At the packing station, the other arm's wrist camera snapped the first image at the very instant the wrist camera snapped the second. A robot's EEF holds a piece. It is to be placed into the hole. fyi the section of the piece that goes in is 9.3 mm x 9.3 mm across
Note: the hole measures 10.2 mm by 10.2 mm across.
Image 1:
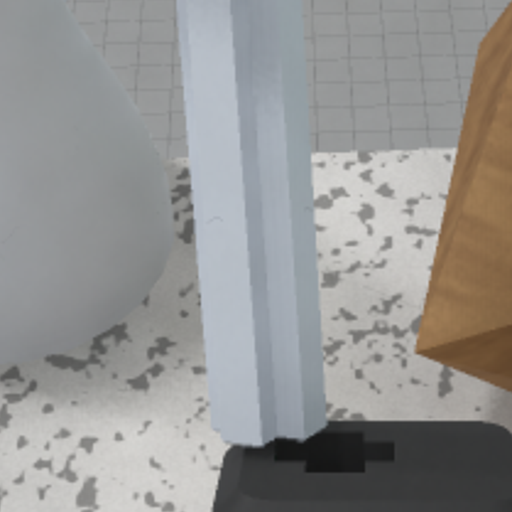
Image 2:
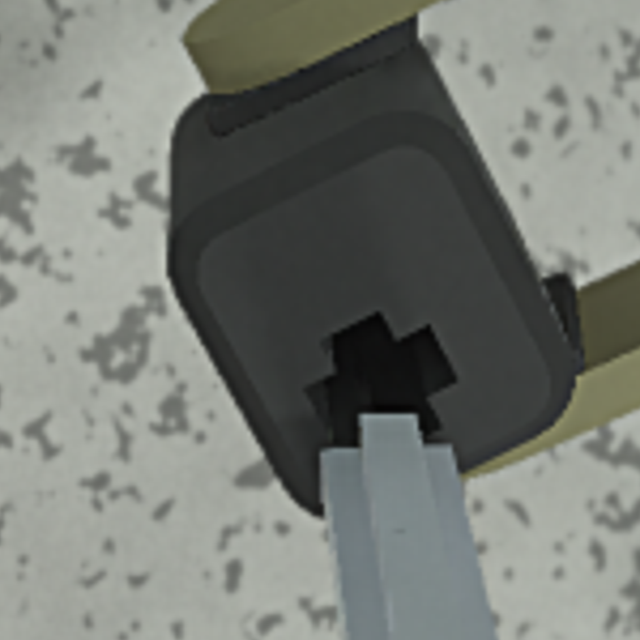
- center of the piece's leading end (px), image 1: x=269, y=431
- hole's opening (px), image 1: x=335, y=451
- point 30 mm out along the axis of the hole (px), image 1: x=334, y=92
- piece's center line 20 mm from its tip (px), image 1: x=253, y=200
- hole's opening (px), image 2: x=381, y=384
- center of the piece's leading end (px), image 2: x=386, y=470
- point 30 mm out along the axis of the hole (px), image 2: x=416, y=551
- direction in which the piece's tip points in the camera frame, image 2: [-0.11, -0.33, 0.94]
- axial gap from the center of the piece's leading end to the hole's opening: 0.9 mm
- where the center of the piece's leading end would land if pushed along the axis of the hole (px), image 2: x=385, y=466
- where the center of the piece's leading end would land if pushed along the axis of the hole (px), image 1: x=269, y=441
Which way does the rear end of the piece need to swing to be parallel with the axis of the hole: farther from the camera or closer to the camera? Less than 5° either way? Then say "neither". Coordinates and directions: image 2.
neither
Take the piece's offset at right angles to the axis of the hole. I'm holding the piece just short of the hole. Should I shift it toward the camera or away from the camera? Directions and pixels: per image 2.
I should shift it toward the camera.
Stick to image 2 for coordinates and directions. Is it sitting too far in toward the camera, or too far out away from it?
Too far out away from it
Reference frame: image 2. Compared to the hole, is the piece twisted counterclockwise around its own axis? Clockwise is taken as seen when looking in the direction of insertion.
no
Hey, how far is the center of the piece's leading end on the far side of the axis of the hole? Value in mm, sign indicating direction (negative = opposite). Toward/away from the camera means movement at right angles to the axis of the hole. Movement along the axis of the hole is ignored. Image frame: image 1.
2.7
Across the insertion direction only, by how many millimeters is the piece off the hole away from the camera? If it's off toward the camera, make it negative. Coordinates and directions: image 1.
+2.7 mm
